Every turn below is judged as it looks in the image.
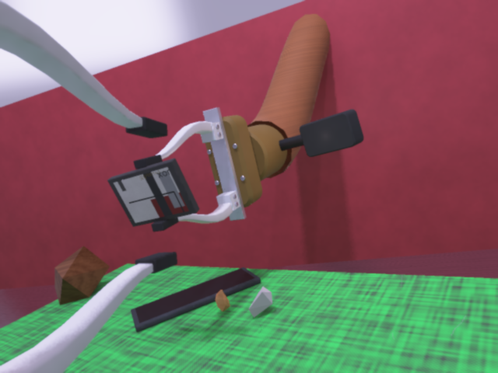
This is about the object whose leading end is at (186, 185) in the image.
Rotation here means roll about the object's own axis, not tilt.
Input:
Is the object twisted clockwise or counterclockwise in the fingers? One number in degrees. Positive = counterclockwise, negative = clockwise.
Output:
14
